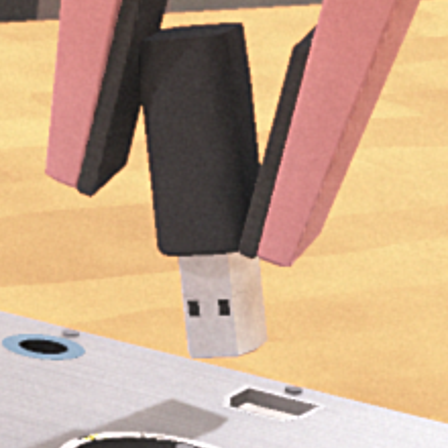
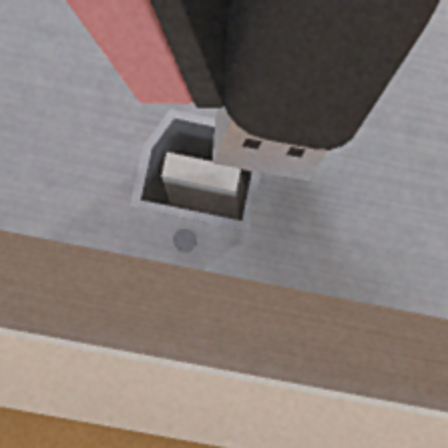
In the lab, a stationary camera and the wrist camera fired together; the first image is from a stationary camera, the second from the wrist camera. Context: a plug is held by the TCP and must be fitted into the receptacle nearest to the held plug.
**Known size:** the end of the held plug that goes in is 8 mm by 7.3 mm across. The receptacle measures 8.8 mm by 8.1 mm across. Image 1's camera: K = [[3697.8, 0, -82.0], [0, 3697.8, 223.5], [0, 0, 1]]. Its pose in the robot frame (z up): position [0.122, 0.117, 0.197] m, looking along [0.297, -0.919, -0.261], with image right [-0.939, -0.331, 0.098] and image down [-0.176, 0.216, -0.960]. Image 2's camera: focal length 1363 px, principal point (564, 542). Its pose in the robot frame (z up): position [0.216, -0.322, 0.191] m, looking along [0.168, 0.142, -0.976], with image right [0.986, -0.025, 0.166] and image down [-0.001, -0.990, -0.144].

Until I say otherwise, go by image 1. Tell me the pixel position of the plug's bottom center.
(224, 351)

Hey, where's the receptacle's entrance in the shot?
(269, 405)

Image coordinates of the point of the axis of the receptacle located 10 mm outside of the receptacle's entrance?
(280, 319)

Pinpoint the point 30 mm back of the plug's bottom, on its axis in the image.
(196, 85)

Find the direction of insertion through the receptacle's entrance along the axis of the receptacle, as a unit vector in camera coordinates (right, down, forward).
[-0.10, 0.96, 0.26]

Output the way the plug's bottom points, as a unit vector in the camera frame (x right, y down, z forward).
[0.12, 0.98, 0.16]

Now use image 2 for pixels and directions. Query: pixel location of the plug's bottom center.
(263, 132)

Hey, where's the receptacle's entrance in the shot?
(200, 168)

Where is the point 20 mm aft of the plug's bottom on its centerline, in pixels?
(316, 23)

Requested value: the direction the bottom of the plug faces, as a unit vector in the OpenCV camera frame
[-0.39, 0.11, 0.91]

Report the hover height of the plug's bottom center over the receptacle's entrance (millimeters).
5.5 mm

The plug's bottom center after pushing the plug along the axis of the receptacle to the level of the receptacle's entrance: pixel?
(266, 159)

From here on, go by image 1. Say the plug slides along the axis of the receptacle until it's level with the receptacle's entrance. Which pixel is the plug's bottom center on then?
(218, 397)

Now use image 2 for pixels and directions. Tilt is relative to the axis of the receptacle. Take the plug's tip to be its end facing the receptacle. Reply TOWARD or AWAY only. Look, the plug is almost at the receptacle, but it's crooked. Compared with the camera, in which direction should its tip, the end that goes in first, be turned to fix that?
TOWARD

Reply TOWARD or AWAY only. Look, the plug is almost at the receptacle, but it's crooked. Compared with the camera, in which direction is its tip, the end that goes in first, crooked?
AWAY

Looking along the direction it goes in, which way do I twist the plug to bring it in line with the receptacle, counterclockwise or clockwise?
Twist it 7° clockwise.

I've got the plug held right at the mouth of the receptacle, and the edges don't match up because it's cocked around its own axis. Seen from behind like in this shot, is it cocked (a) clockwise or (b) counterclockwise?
b

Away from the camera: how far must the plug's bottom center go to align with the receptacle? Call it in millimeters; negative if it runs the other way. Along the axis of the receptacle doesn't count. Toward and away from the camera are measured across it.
-0.1

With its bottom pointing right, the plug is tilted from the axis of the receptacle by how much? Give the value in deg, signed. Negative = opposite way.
-13

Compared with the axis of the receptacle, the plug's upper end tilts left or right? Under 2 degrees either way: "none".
Right

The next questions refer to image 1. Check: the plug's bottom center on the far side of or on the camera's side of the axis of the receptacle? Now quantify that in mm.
Far side, 0.2 mm
